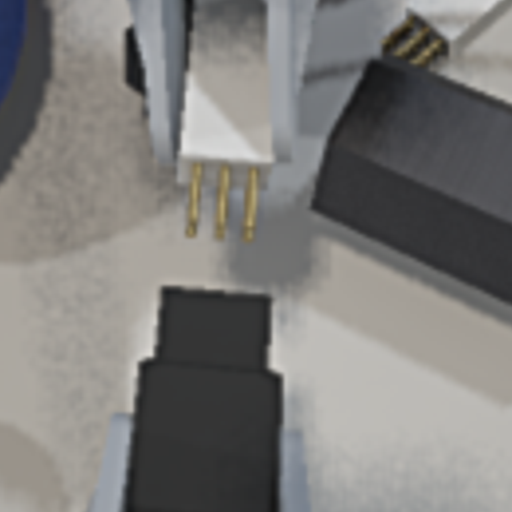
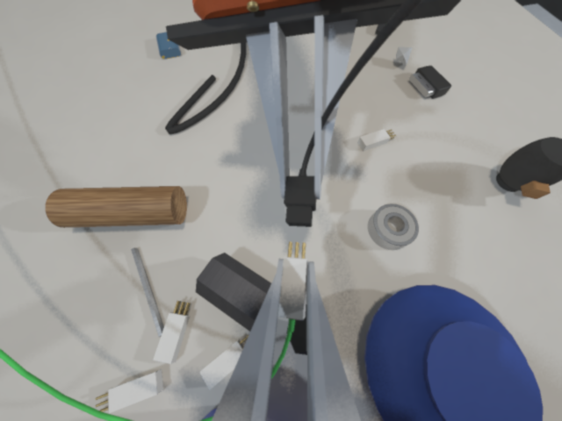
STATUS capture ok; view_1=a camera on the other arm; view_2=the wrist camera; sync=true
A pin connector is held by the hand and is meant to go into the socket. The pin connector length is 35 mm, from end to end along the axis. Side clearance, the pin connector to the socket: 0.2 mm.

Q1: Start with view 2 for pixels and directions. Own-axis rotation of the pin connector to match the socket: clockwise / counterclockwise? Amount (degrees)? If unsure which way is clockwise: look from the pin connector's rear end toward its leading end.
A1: Can't tell exactly from this view: probably between 10 degrees clockwise and 18 degrees counterclockwise. I'd look again from closer, or from another side.

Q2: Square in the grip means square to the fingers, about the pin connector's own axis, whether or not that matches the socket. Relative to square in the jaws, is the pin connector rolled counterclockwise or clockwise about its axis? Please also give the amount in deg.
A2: Hard to tell from this view: probably between 3 degrees clockwise and 26 degrees counterclockwise. A closer look or another angle would help.

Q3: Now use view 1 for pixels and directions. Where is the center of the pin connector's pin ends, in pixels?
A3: (220, 232)

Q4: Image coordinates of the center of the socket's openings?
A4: (214, 303)

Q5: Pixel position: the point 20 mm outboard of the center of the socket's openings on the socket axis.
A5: (225, 154)

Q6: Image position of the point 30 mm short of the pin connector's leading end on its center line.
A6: (235, 30)

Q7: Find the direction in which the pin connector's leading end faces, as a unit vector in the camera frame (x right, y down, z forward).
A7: [-0.10, 0.87, -0.48]

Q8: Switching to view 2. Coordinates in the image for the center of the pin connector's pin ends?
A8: (297, 242)

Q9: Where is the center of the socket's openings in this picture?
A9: (298, 225)

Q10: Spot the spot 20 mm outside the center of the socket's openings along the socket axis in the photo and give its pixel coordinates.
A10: (295, 264)

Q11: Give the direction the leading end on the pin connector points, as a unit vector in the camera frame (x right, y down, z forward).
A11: [0.09, -0.96, 0.27]

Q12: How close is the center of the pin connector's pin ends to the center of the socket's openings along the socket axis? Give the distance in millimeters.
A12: 9 mm

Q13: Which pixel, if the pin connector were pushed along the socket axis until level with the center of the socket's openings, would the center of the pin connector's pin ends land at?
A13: (298, 225)

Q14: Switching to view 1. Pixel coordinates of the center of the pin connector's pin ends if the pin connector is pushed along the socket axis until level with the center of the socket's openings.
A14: (214, 303)
